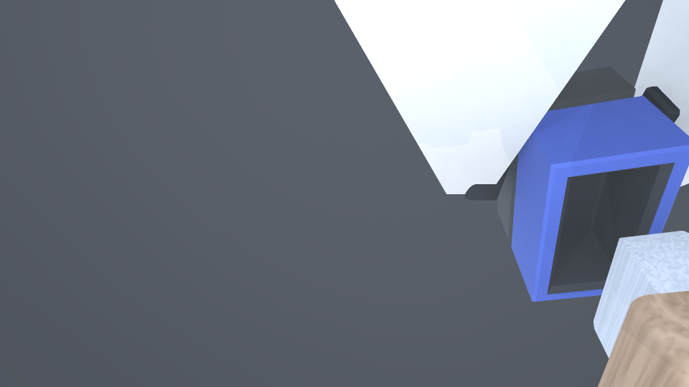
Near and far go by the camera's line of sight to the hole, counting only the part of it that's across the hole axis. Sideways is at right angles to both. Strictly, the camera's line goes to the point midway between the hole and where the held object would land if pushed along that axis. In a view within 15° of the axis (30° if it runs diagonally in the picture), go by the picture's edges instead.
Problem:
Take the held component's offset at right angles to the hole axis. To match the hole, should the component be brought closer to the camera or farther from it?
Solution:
Closer
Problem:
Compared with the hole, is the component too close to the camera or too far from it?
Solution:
Too far
